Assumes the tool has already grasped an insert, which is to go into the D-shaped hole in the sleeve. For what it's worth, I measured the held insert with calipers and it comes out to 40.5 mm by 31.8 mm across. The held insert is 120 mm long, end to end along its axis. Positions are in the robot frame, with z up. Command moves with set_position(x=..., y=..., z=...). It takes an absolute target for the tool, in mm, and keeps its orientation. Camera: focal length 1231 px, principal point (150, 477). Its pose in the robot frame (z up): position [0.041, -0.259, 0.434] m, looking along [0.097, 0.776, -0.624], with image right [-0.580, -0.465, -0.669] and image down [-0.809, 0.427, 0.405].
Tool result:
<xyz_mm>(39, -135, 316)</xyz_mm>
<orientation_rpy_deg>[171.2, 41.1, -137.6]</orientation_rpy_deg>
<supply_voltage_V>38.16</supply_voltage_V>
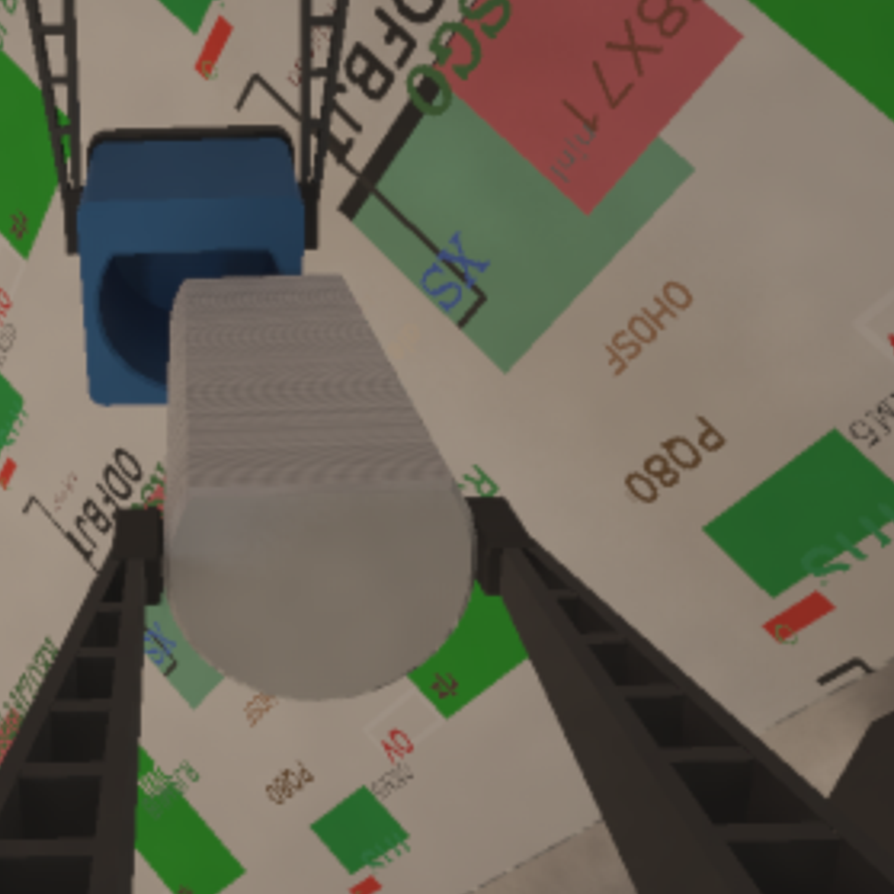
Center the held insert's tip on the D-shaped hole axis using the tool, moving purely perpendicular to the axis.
set_position(x=49, y=-128, z=326)
